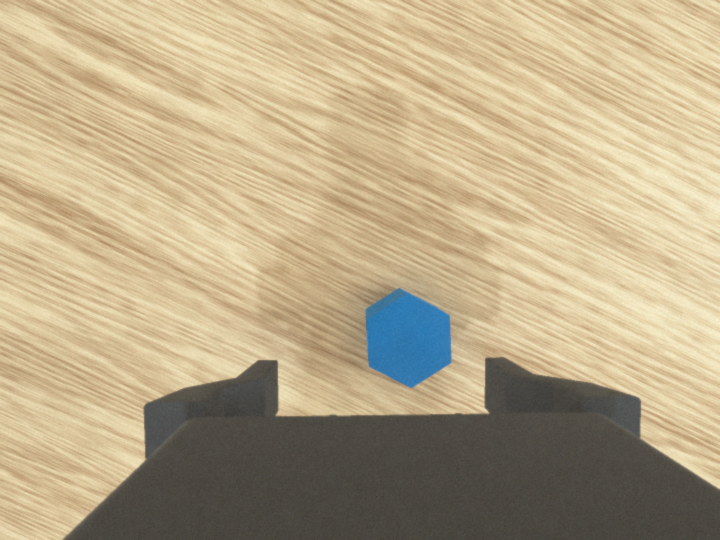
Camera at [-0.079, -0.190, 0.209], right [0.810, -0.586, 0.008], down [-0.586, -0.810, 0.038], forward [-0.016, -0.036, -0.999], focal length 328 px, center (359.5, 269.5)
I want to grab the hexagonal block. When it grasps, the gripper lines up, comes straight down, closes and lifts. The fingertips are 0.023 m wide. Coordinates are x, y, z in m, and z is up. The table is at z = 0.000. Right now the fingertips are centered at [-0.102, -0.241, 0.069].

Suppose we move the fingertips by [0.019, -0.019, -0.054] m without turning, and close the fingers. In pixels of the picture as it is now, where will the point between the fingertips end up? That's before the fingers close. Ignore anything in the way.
[419, 357]

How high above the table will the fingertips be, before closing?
0.015 m

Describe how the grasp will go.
It's held firmly, and lifts cleanly.

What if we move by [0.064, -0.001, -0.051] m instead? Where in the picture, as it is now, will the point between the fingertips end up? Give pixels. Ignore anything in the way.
[465, 288]

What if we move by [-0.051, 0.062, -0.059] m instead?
[245, 314]

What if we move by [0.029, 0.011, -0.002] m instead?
[420, 323]

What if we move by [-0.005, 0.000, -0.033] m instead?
[369, 365]

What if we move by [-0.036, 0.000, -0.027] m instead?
[321, 404]

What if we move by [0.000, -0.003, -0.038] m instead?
[379, 361]

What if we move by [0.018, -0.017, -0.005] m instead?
[436, 387]

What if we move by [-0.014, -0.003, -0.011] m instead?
[359, 398]
